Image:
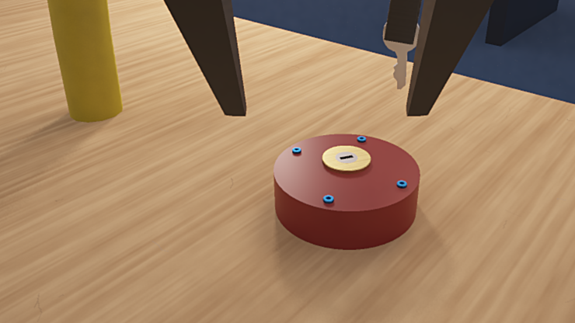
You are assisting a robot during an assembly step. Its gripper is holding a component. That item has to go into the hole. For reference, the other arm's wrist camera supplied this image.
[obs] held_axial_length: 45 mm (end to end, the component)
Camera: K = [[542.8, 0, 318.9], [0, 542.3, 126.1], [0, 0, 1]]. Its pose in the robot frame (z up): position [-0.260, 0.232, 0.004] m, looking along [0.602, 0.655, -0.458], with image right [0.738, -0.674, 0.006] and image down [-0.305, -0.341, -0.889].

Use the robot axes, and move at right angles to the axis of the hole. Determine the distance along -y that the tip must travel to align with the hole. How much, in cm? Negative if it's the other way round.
-0.9

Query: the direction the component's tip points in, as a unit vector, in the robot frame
[0.02, -0.03, -1.00]

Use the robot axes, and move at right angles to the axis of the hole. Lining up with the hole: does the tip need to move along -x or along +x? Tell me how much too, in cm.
3.5 cm -x

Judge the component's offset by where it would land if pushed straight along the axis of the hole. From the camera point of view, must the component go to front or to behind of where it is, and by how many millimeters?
To front, 20 mm

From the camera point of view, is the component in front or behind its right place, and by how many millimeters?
Behind, 20 mm

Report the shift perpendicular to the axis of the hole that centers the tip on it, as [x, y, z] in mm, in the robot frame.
[-34.7, 9.0, 0.0]

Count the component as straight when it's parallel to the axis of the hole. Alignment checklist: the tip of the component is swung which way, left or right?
right

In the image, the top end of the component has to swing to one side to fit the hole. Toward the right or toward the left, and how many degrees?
Toward the right, 2°

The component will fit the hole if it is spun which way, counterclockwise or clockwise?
counterclockwise

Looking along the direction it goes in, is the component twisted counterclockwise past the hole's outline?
No.

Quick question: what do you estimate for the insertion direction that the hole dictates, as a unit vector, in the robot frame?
[0.00, 0.00, -1.00]

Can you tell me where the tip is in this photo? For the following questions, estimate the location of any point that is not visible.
(399, 88)

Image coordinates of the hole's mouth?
(346, 157)

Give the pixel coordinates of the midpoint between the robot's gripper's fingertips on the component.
(400, 36)

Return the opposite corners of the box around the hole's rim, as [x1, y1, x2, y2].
[338, 155, 354, 159]

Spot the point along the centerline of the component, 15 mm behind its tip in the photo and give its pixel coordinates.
(399, 65)

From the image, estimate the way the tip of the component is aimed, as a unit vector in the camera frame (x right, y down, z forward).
[0.03, 0.89, 0.45]

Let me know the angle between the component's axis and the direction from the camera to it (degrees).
67

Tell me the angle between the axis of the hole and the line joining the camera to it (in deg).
60

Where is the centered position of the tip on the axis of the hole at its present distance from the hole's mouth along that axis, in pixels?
(348, 99)

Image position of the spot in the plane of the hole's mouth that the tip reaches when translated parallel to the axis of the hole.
(394, 144)
